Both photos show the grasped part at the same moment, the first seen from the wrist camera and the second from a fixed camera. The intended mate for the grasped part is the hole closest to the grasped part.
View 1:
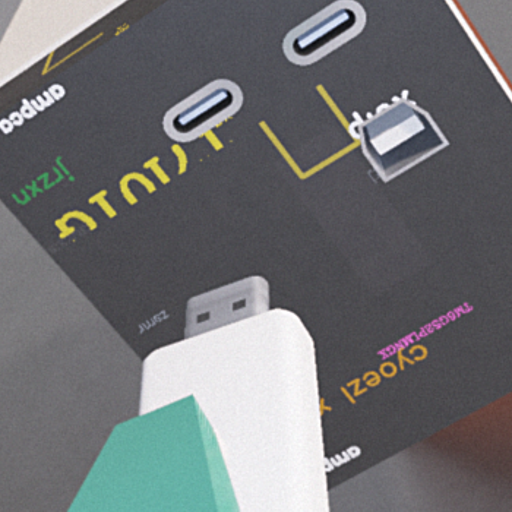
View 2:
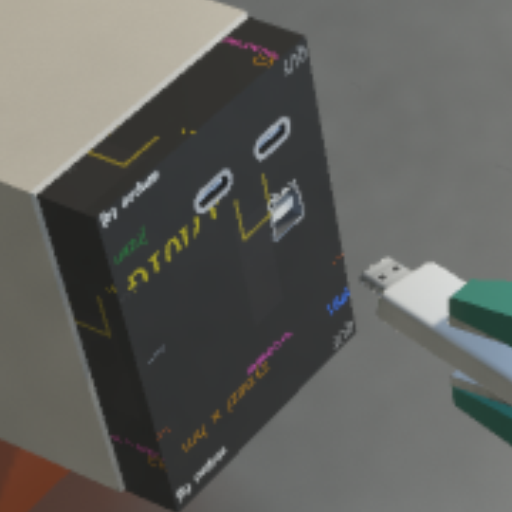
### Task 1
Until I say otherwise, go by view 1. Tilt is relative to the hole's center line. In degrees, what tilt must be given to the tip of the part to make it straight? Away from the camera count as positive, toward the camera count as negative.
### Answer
+11°

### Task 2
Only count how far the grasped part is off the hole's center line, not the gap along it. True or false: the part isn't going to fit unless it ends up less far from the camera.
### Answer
True

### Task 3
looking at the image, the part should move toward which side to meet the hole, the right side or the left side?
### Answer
the left side

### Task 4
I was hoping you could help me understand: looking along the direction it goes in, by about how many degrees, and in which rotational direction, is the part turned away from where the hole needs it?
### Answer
9° clockwise

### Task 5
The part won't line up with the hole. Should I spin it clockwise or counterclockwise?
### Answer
Spin it 9° counterclockwise.
